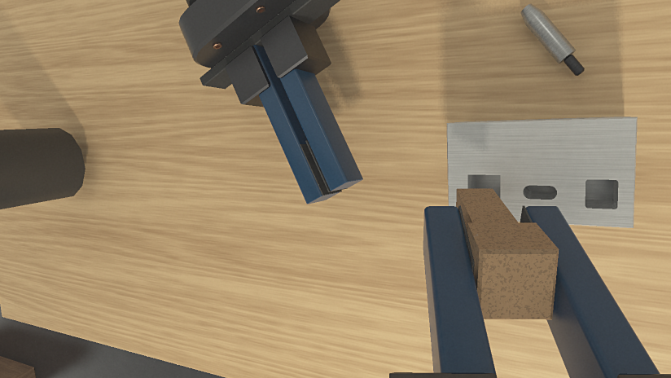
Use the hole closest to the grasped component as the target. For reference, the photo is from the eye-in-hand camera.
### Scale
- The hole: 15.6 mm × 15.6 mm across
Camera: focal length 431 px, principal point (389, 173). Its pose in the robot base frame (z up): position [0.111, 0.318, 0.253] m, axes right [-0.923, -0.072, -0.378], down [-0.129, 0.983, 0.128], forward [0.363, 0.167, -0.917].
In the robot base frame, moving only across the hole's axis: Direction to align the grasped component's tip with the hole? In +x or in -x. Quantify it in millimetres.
0.0 mm
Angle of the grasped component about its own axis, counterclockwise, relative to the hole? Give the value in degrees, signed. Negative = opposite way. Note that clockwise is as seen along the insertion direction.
-3
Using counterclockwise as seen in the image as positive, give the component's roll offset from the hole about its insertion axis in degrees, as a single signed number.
-3
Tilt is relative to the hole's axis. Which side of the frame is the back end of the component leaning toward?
Right
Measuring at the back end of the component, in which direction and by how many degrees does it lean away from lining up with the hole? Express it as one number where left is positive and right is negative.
-21°
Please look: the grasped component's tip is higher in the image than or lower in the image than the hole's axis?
lower
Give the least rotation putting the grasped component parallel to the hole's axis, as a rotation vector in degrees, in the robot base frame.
[5, 21, 0]
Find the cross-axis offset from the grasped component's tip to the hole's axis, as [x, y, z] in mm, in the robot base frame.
[0.0, -2.1, 0.0]
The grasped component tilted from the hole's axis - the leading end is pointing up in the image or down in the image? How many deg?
up, 6 degrees
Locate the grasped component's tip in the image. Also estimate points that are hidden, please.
(473, 204)
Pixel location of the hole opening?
(483, 190)
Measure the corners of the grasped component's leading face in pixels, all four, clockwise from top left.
(458, 190), (489, 190), (488, 219), (457, 219)
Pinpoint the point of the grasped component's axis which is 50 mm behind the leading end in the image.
(499, 254)
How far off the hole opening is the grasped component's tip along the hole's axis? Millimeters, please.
Can't tell exactly when looking along the axis: roughly 10 to 32 mm. A look from the side would settle it.
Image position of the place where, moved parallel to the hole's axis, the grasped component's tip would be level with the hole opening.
(483, 195)
